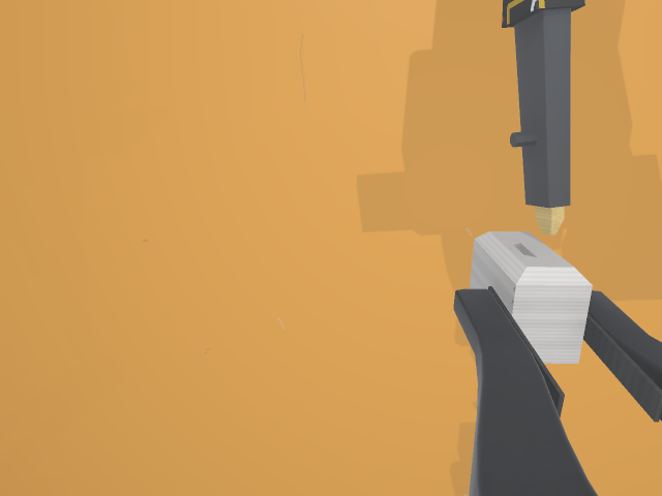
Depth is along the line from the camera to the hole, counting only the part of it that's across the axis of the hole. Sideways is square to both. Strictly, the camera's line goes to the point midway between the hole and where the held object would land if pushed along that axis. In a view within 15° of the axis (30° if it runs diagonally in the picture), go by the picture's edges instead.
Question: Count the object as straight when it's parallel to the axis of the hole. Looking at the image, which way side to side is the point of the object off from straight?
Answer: Right
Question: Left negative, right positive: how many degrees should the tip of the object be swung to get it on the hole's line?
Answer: -9°
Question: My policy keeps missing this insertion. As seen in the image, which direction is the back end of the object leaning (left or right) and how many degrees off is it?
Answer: Left, 9 degrees
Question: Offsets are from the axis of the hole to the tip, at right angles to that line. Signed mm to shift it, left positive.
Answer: 3.9 mm
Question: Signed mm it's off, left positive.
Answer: -3.9 mm
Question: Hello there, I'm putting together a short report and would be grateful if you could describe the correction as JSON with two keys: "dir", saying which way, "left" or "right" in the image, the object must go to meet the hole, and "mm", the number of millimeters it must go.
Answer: {"dir": "left", "mm": 3.9}
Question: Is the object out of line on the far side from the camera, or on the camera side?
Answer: On the far side from the camera, 3.6 mm.
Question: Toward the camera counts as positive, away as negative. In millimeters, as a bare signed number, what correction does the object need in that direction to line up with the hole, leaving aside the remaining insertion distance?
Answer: 3.6
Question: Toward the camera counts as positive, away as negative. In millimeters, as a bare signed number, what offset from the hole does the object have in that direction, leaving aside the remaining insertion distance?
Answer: -3.6
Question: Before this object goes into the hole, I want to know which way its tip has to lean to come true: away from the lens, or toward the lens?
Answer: Away from the lens
